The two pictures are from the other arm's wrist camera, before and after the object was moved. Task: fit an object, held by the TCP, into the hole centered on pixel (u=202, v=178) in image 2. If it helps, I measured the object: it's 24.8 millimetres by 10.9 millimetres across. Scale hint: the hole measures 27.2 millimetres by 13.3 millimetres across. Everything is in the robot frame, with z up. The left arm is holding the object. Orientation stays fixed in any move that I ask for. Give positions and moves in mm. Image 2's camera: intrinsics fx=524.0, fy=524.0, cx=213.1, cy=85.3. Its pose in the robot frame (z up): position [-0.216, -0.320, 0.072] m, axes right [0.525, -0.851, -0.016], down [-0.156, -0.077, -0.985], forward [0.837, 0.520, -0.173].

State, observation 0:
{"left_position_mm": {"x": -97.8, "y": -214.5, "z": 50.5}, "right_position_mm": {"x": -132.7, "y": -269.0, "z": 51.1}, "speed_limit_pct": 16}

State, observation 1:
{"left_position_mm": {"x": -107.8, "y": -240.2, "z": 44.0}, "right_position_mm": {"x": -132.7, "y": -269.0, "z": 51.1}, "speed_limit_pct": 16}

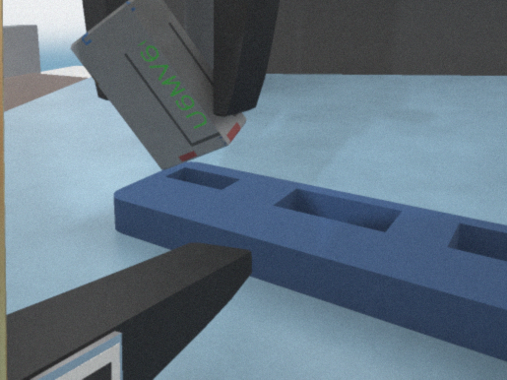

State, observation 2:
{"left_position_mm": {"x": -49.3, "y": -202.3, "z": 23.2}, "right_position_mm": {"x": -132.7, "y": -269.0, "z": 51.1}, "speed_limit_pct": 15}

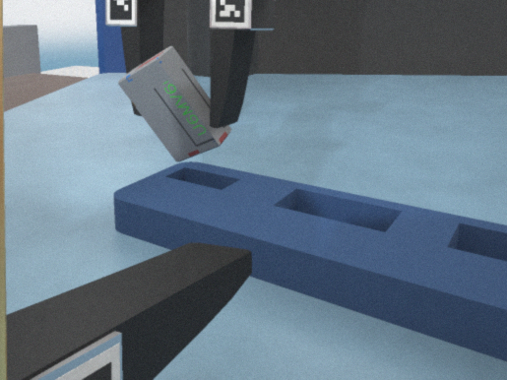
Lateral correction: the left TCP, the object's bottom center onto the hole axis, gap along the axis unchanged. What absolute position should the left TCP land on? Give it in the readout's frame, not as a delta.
{"x": -51.5, "y": -202.4, "z": 23.2}
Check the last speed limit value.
15%
